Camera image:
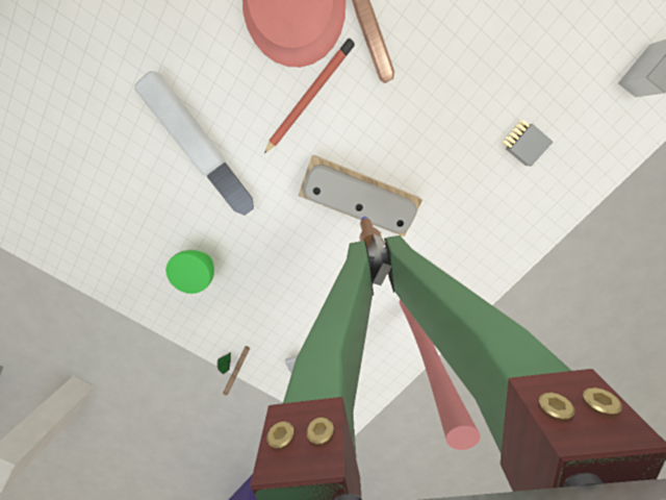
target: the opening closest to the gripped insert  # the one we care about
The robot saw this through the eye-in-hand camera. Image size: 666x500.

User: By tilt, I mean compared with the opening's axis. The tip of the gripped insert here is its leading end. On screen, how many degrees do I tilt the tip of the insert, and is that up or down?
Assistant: 6°, down
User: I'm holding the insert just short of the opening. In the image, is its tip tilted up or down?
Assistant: Up
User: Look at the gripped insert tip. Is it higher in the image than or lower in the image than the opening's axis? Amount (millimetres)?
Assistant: 3.3 mm lower
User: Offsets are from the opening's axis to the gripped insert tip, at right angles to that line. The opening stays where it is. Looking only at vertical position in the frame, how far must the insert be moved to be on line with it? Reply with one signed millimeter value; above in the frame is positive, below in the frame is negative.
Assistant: +3.3 mm
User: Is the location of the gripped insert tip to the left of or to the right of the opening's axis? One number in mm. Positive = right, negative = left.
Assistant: 2.5
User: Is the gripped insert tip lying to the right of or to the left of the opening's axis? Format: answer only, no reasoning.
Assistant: Right
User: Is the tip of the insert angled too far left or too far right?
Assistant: Too far left
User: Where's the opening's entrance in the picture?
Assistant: (359, 207)
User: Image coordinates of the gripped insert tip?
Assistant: (364, 220)
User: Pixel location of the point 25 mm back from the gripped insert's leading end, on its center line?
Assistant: (369, 234)
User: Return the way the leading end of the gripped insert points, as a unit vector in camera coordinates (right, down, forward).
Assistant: [-0.02, -0.44, 0.90]
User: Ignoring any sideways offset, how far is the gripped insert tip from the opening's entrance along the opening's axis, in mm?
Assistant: Unclear from nearly end-on: roughly 8 to 32 mm. A side view would settle it.
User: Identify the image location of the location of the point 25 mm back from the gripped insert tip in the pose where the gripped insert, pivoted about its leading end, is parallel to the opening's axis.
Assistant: (367, 230)
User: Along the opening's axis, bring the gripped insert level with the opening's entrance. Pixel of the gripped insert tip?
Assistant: (362, 211)
